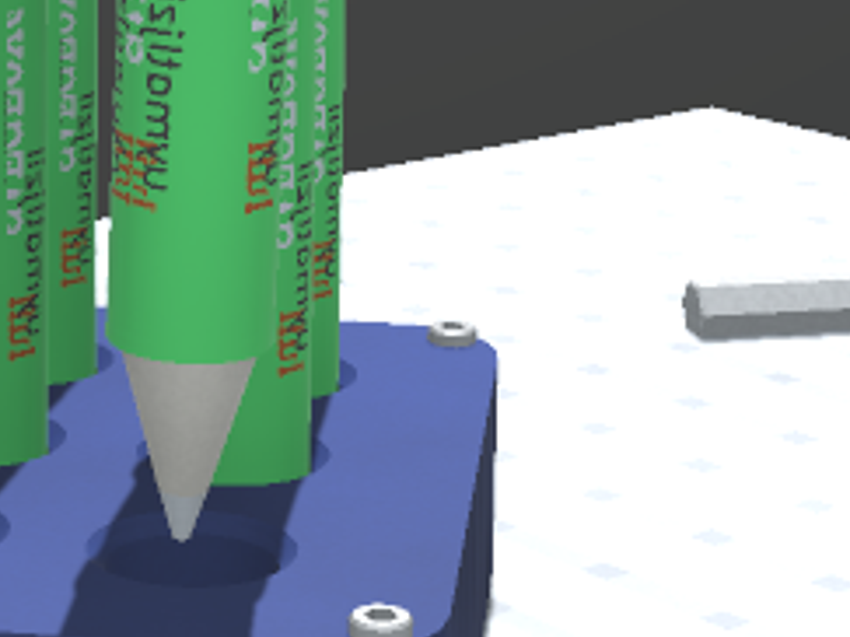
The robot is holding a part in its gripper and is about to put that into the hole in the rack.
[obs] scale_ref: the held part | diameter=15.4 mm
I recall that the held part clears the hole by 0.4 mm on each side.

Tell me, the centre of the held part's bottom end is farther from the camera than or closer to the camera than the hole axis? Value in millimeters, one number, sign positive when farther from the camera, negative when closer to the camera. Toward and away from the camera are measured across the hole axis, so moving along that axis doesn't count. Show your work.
Lower end at [181, 536], hole at [191, 547]
Gap along the axis ≈ 0.2 mm
Pushed straight in, it lands at [181, 538]
Its miss has a component of 8.8 px farther from the camera
Scale that way ≈ 3.92 px/mm
Offset = 8.8 / 3.92 = 2.2 mm
Final answer: +2.2
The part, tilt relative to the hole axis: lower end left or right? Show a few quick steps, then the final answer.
Lower end at [181, 536]
50 mm back along its center line: [203, 5]
If it were straight, that would be at [186, 1]
The difference has a component of 17.1 px right
At about 11.18 px/mm, that's 17.1 / 11.18 = 1.5 mm
Its upper end leans asin(1.5 / 50) = 2° that way, so its lower end points left
Final answer: left
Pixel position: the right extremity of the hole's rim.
[279, 548]
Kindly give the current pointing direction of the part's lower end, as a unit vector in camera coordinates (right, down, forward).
[-0.04, 0.98, 0.17]
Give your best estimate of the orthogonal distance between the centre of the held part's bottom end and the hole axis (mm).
2.4 mm
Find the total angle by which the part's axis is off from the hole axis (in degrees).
2°
